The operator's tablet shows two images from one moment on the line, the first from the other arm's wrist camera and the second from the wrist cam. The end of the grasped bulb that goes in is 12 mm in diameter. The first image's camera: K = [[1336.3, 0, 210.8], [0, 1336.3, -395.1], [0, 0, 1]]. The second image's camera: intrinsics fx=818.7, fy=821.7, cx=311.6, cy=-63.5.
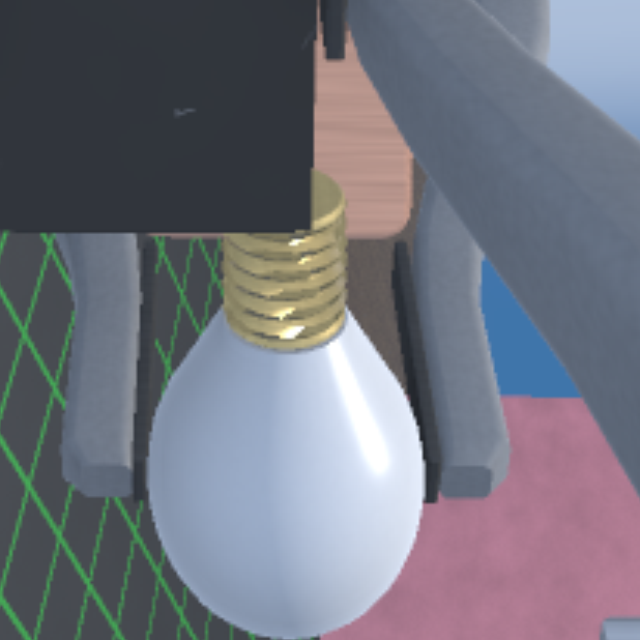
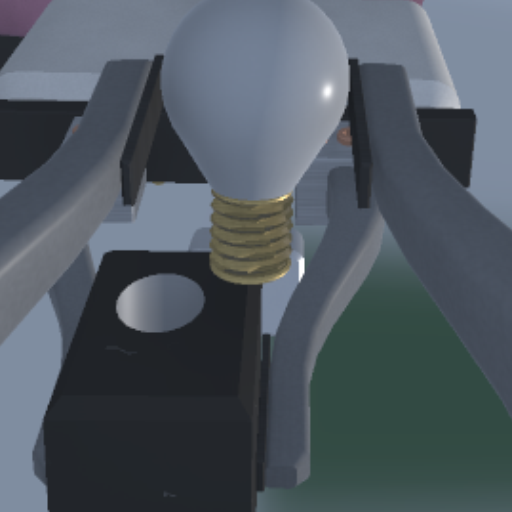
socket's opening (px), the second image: (160, 301)
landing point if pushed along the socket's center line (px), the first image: (285, 132)
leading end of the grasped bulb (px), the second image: (250, 266)

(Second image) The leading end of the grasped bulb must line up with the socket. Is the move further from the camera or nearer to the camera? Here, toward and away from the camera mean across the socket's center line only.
further

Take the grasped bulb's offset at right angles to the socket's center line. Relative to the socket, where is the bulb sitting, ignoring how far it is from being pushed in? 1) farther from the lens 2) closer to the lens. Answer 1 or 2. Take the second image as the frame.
2
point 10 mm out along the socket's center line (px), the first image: (146, 228)
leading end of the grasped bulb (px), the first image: (284, 193)
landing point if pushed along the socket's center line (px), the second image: (249, 307)
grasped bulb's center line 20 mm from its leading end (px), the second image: (254, 129)
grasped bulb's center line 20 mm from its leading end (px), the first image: (284, 392)

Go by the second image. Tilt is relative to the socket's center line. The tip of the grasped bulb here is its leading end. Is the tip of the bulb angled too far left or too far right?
Too far left

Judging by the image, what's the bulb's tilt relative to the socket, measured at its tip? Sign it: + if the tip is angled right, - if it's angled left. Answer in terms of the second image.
-2°
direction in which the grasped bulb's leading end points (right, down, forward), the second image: [-0.03, 1.00, 0.06]

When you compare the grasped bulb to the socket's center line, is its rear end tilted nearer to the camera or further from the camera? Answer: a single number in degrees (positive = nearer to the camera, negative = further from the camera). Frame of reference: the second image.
-10

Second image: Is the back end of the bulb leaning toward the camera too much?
No
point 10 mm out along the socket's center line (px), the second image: (159, 241)
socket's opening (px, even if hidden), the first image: (144, 138)
